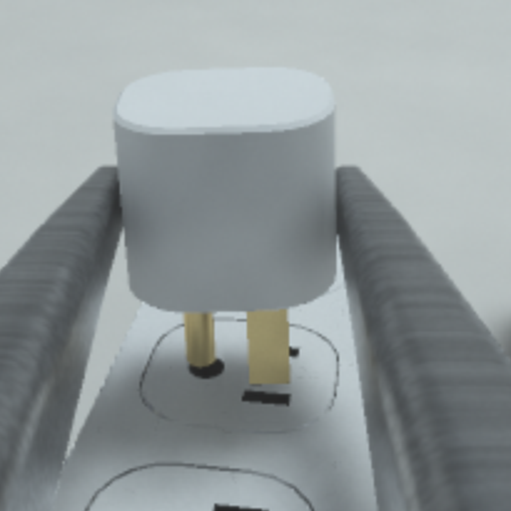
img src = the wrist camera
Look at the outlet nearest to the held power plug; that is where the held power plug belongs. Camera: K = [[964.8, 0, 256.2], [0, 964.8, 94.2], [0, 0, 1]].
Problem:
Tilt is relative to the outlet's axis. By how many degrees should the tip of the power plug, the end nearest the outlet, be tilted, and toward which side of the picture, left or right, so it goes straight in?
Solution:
2° to the left
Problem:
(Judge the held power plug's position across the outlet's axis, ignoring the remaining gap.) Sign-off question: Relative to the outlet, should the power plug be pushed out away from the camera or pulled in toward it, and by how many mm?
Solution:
Out away from the camera, 3 mm
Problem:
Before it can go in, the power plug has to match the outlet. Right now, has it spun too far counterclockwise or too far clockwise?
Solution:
counterclockwise
